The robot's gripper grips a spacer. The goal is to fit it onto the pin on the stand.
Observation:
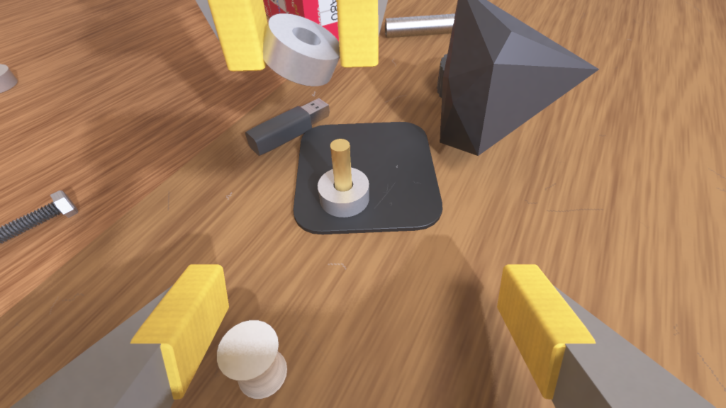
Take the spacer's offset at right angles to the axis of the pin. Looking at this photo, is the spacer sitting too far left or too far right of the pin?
It's sitting too far left.
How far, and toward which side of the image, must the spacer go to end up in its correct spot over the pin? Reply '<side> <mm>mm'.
right 9.9mm
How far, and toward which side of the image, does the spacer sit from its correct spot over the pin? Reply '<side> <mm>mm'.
left 9.9mm
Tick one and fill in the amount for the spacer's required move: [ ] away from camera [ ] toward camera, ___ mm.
Away from camera, 5.2 mm
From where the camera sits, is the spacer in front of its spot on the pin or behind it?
in front
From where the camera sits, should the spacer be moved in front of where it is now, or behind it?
behind
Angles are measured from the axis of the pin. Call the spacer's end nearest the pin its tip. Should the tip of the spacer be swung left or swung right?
It should be swung right.
